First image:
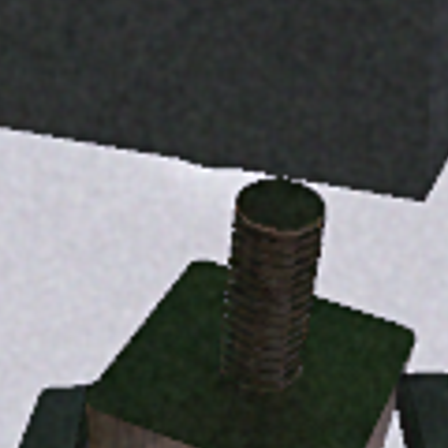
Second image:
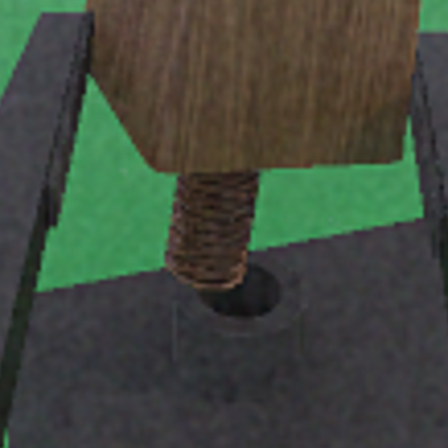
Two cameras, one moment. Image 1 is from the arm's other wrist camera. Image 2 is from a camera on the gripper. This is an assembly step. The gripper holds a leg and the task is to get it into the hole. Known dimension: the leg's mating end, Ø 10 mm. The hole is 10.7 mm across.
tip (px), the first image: (281, 202)
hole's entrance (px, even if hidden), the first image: (238, 135)
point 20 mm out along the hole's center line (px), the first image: (243, 294)
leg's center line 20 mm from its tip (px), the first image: (262, 347)
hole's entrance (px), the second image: (239, 289)
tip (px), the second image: (203, 267)
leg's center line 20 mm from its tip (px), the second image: (227, 120)
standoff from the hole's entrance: 6 mm
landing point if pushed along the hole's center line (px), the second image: (203, 307)
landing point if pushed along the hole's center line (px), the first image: (280, 151)

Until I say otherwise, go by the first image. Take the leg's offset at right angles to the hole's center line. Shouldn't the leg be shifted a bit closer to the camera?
No

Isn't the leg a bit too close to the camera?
Yes

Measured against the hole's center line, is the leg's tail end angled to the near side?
no

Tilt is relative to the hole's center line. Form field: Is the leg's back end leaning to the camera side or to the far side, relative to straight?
The back end leans 5° to the far side.

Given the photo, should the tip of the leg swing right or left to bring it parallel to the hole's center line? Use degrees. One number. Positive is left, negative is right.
7

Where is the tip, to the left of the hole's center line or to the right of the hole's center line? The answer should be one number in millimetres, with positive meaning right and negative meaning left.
4

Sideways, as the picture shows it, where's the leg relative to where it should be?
Too far right

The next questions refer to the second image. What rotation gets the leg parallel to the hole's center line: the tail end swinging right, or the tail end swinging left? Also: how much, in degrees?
7 deg left

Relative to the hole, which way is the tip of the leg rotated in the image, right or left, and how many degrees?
Left, 7 degrees

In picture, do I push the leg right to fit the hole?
Yes

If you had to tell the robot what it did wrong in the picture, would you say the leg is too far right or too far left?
I'd say it's too far left.

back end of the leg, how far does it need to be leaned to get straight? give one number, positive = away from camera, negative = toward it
-5°

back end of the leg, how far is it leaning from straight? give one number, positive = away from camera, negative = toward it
+5°
